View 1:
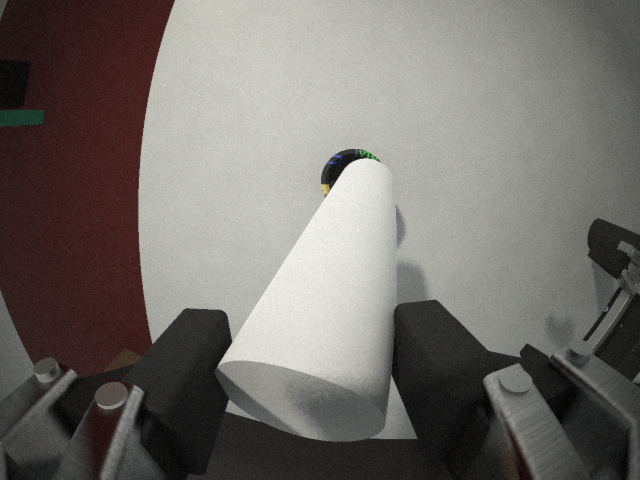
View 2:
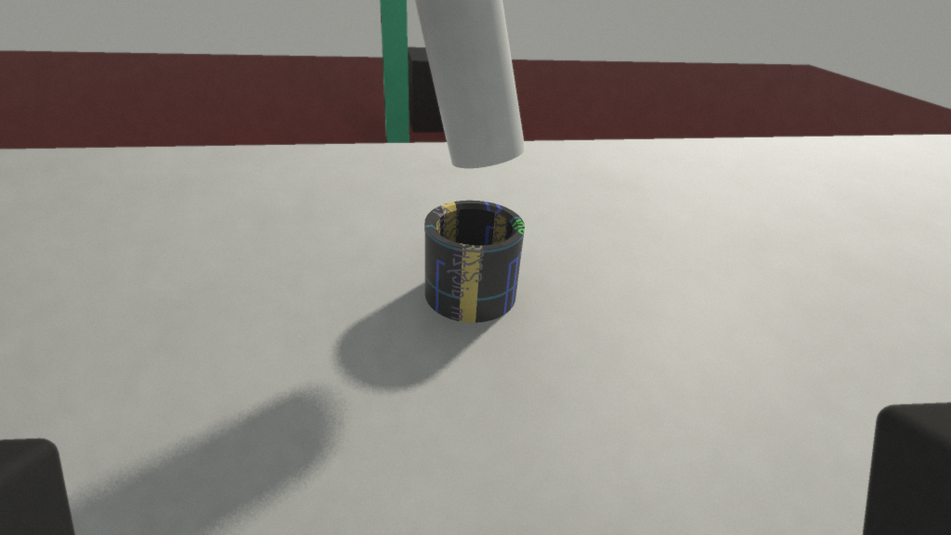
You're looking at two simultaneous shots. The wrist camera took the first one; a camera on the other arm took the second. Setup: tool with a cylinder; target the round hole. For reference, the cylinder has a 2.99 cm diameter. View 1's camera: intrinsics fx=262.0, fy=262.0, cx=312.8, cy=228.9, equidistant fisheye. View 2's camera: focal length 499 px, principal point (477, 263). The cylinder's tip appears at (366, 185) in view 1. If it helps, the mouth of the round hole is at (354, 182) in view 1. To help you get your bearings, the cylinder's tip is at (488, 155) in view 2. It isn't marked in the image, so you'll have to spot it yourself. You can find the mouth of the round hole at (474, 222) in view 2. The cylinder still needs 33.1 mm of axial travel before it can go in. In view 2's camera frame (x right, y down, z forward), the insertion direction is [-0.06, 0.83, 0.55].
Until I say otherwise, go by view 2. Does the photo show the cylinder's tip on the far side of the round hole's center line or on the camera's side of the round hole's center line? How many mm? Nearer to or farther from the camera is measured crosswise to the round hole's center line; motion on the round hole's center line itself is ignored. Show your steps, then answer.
Tip at (488, 155), round hole at (474, 222)
Gap along the axis ≈ 33.1 mm
Pushed straight in, it lands at (482, 227)
Its miss has a component of 3.6 px towards the camera
Scale that way ≈ 1.11 px/mm
Offset = 3.6 / 1.11 = 3.2 mm
Answer: 3.2 mm to the camera's side
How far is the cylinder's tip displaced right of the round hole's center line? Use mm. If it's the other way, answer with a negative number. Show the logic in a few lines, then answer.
Tip at (488, 155), round hole at (474, 222)
Gap along the axis ≈ 33.1 mm
Pushed straight in, it lands at (482, 227)
Its miss has a component of 8.2 px right
Scale that way ≈ 2.27 px/mm
Offset = 8.2 / 2.27 = 3.6 mm
Answer: 3.6
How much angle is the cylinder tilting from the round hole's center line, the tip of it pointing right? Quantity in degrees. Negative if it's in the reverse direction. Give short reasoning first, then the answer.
Tip at (488, 155)
50 mm back along its center line: (462, 19)
If it were straight, that would be at (497, 17)
The difference has a component of 35.8 px left
At about 2.85 px/mm, that's 35.8 / 2.85 = 12.6 mm
Its tail end leans asin(12.6 / 50) = 15° that way, so its tip points right
Answer: 15
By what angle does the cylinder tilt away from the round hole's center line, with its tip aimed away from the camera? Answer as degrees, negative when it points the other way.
-5
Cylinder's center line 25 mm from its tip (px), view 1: (362, 202)
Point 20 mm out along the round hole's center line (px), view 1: (356, 186)
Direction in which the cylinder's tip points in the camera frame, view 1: [0.27, -0.45, 0.85]
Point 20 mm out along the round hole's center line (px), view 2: (477, 181)
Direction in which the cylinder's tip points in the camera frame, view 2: [0.19, 0.87, 0.46]
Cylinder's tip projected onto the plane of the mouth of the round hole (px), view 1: (361, 179)
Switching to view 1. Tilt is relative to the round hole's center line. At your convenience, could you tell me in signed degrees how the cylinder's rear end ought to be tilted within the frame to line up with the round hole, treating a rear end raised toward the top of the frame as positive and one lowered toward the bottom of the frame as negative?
+11°
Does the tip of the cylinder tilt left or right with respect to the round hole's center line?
Right
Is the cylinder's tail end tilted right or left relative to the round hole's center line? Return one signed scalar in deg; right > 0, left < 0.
-11
